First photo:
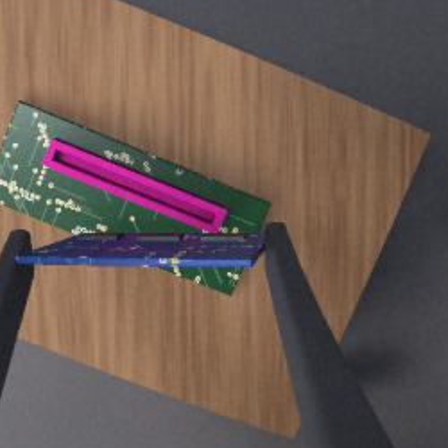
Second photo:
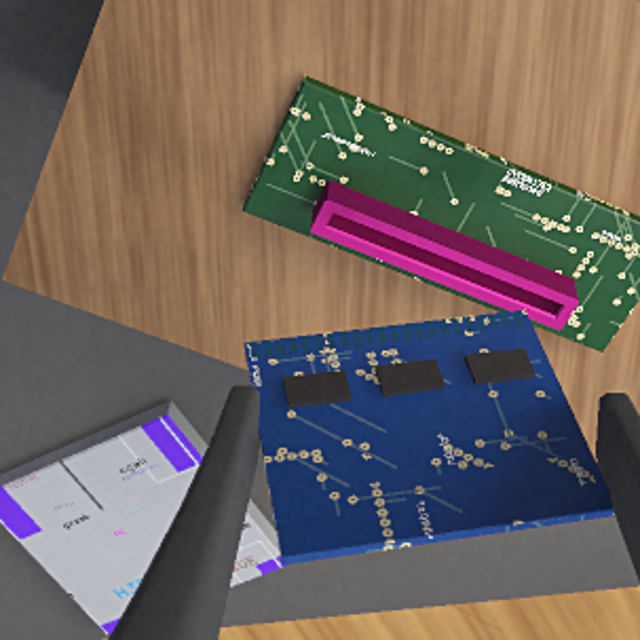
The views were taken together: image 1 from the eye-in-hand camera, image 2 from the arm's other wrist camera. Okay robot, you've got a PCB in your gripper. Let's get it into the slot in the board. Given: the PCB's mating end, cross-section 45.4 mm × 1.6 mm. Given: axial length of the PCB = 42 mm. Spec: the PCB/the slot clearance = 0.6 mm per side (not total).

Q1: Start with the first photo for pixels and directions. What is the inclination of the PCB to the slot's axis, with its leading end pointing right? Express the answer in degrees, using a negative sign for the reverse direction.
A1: 12
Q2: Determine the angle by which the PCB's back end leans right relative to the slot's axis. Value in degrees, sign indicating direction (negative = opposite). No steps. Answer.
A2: -12
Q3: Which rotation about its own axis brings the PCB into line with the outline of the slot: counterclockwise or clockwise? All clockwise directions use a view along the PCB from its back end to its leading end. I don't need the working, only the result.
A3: Clockwise
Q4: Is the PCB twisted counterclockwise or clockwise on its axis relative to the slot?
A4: Counterclockwise
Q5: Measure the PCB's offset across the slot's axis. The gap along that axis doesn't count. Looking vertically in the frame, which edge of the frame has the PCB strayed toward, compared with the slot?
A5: The bottom edge
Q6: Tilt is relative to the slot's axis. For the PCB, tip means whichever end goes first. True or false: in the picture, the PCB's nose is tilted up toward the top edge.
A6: False
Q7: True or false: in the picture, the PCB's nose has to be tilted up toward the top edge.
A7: True
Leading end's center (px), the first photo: [176, 236]
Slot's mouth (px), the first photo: [134, 187]
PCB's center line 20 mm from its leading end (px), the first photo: [156, 247]
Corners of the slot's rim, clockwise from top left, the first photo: [56, 150], [215, 215], [211, 224], [53, 159]
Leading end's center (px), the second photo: [387, 328]
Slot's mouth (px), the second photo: [446, 267]
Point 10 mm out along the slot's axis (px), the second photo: [449, 298]
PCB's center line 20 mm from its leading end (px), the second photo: [415, 418]
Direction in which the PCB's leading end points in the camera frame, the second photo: [-0.20, -0.58, 0.79]
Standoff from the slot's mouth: 29.9 mm
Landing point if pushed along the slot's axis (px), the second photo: [387, 229]
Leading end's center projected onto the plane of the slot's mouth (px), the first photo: [175, 214]
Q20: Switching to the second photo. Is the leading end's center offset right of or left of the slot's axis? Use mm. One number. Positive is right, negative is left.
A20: -10.4
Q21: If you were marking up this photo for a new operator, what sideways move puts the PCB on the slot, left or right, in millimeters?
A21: Right, 10.4 mm
